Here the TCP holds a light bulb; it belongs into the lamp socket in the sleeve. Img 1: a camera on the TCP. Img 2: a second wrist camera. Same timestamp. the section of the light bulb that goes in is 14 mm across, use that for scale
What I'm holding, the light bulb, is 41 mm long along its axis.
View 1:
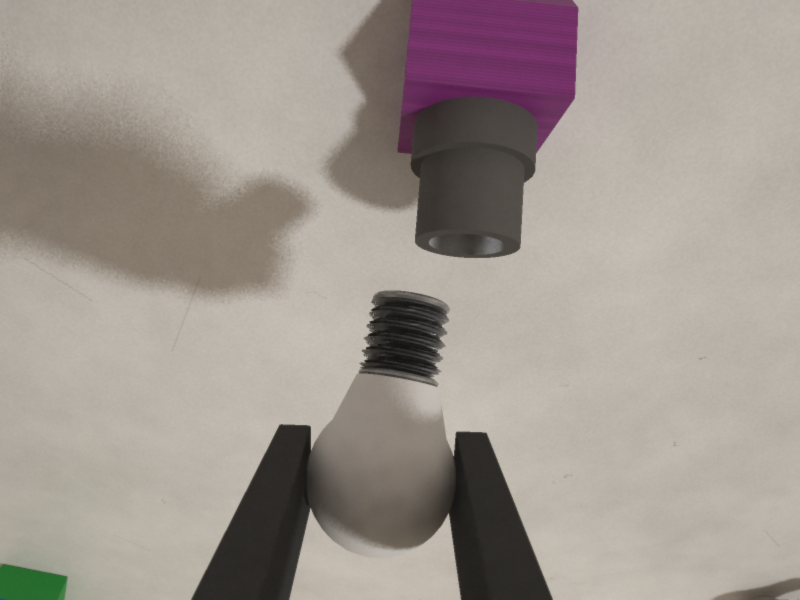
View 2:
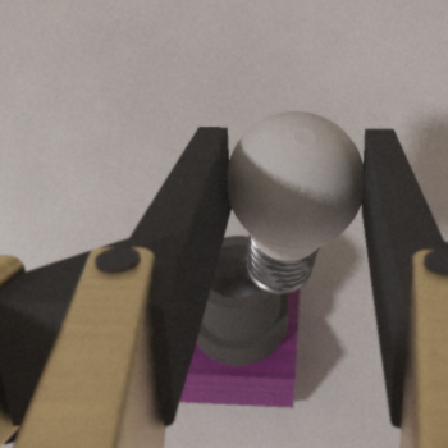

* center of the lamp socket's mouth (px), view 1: (467, 245)
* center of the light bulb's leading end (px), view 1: (411, 301)
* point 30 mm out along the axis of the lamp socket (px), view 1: (456, 406)
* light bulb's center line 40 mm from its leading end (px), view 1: (368, 546)
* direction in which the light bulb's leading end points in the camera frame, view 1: [0.17, -0.96, 0.23]
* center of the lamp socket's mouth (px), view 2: (237, 270)
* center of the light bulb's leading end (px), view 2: (279, 265)
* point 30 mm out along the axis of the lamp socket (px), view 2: (231, 184)
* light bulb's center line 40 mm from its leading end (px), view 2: (303, 141)
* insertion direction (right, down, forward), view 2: [-0.06, 0.64, 0.76]
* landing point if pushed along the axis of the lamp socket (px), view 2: (278, 297)
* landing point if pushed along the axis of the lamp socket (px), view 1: (417, 230)
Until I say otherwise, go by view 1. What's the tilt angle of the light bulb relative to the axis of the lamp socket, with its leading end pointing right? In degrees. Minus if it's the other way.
5
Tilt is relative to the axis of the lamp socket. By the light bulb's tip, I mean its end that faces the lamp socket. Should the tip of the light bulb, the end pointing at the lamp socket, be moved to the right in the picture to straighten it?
No
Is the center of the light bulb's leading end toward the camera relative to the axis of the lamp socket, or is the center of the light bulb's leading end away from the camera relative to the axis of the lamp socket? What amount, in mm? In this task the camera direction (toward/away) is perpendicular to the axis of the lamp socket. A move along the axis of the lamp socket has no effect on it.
toward, 7.5 mm
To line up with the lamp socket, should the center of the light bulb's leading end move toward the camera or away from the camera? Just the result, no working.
away
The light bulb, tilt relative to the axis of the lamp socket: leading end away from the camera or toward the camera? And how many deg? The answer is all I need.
away, 4 deg
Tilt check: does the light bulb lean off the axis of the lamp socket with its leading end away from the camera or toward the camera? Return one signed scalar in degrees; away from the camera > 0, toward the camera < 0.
4
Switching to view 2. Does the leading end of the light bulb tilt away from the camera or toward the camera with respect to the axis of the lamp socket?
away
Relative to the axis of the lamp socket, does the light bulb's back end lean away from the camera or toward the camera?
toward
